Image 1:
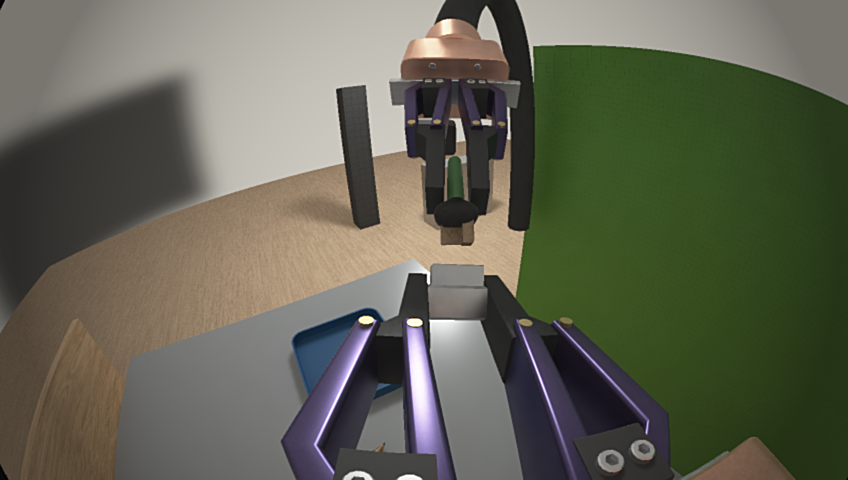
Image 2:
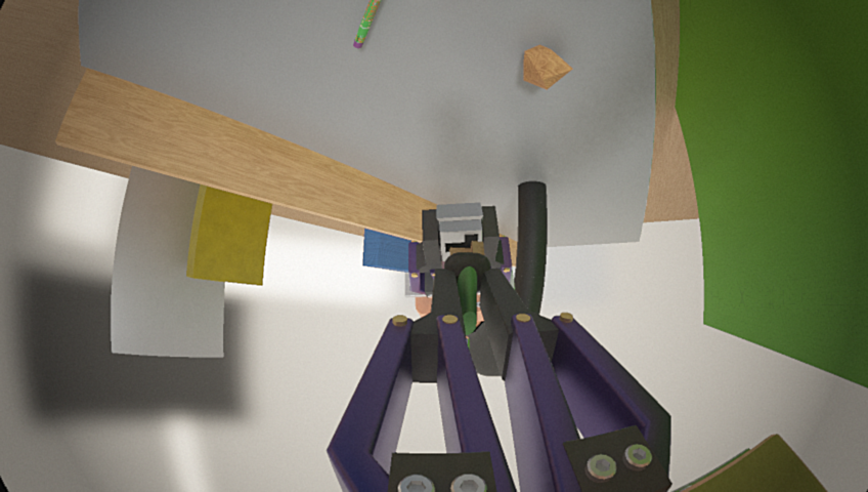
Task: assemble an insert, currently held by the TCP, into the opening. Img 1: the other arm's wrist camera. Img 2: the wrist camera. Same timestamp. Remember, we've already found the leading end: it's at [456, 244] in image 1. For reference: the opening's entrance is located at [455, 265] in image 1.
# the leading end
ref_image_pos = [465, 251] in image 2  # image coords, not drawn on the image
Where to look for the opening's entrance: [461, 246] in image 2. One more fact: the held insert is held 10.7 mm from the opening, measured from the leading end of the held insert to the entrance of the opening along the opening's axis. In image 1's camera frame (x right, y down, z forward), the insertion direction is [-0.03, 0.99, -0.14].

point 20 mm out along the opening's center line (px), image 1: [456, 223]
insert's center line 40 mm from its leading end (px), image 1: [454, 167]
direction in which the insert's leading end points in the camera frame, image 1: [0.01, 0.99, -0.14]
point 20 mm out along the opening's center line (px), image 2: [464, 274]
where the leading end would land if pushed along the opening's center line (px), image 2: [464, 237]
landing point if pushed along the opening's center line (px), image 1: [456, 266]
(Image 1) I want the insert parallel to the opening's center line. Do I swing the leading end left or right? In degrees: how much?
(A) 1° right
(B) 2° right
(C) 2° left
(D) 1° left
C
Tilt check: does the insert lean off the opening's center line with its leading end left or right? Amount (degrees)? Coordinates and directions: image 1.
right, 2°
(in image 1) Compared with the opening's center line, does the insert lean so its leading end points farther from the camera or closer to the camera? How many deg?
0°
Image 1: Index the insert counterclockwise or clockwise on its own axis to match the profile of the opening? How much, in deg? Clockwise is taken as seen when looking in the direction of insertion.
counterclockwise, 6°
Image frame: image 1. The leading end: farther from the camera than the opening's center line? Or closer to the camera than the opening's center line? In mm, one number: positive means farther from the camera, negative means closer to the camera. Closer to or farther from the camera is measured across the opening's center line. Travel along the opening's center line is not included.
7.2
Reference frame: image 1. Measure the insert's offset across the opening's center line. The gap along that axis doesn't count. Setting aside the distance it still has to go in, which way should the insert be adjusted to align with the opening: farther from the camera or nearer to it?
Nearer
